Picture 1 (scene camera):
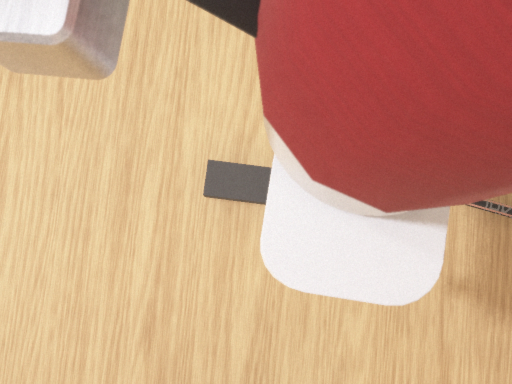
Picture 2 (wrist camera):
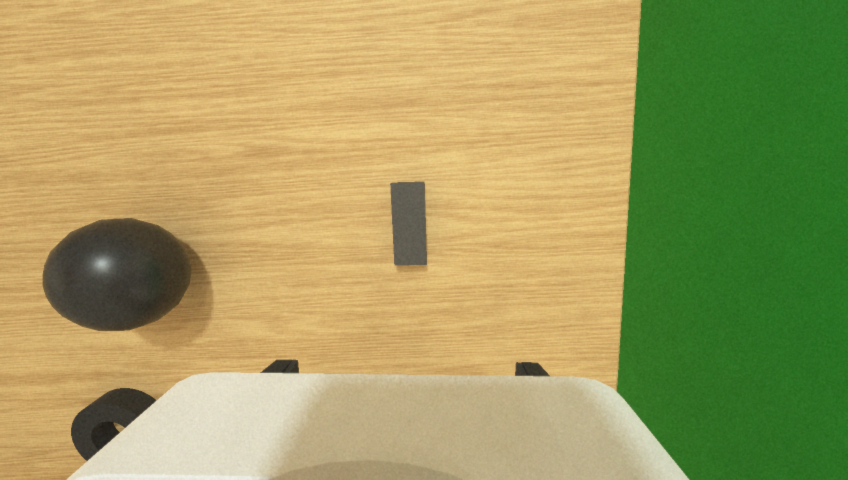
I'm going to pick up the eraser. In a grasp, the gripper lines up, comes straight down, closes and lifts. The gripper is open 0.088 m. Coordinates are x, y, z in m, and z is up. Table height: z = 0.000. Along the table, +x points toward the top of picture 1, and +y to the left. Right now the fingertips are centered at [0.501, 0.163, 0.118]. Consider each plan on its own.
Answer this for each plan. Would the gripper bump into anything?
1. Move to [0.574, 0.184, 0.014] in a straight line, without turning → No.
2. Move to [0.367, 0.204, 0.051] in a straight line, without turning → Yes.
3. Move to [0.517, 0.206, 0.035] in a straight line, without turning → No.
